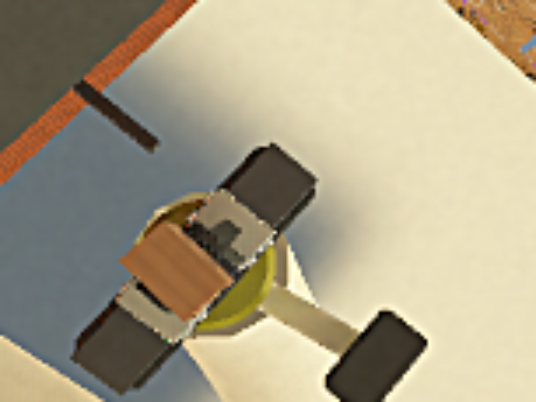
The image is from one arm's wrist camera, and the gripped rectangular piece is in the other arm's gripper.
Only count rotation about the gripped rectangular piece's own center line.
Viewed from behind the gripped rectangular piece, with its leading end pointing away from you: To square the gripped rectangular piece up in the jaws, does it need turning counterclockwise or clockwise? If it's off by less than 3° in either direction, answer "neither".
clockwise

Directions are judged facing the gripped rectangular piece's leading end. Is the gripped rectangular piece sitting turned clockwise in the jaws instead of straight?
yes
